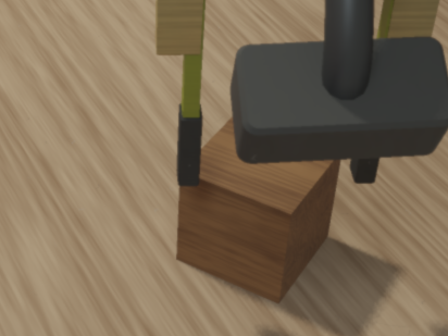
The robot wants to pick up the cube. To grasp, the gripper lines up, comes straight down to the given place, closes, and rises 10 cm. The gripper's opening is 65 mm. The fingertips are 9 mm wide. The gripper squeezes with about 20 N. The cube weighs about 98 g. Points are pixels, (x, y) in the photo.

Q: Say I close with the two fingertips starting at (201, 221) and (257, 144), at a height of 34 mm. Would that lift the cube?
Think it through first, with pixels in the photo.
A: Way in: clear.
The fingers overlap it by 21 mm from their tips.
Width at the pads: 55 mm
Once gripped, the pads press on it about 5° from head-on.
Weight: about 98 g
Center of mass: (257, 205), 15 mm horizontally from the middle of where it's gripped
The pads can hold that.
Answer: Yes.
